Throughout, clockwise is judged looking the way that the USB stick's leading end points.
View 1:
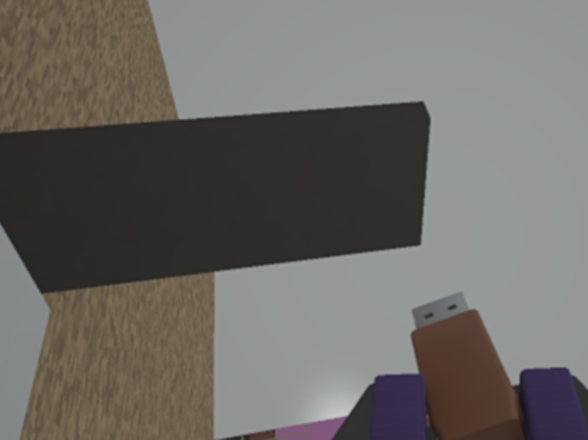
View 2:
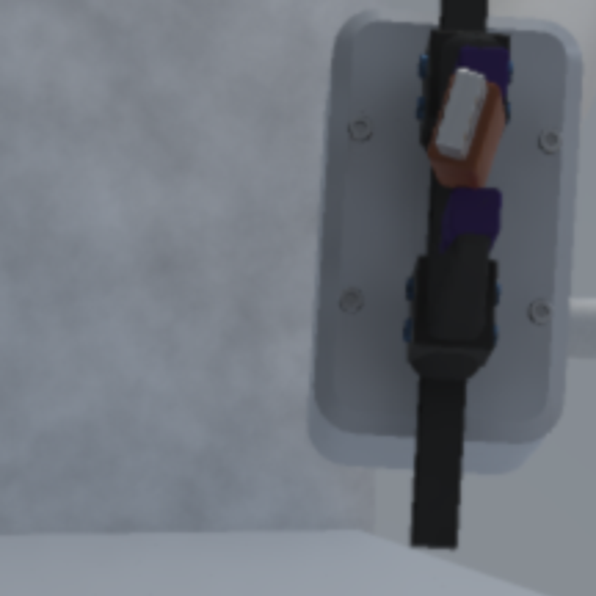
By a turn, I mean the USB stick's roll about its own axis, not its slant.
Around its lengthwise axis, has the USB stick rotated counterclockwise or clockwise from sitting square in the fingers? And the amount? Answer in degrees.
Counterclockwise, 15.5°
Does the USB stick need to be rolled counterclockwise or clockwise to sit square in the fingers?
Clockwise
